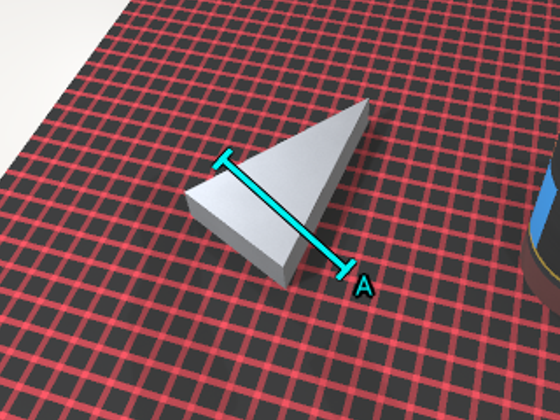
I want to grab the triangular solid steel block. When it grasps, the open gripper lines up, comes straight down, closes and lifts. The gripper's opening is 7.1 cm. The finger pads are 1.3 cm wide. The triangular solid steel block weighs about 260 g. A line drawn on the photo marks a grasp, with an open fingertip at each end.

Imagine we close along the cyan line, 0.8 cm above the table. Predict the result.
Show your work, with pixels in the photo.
Open fingertips: (222, 159) and (346, 269)
Way in: clear.
The fingers overlap it by 0.8 cm from their tips.
Width at the pads: 4.1 cm
Once gripped, the pads press on it about 15° from head-on.
Weight: about 260 g
Center of mass: (283, 192), 0.7 cm horizontally from the middle of where it's gripped
The pads can hold that.
Answer: It's held firmly, and lifts cleanly.
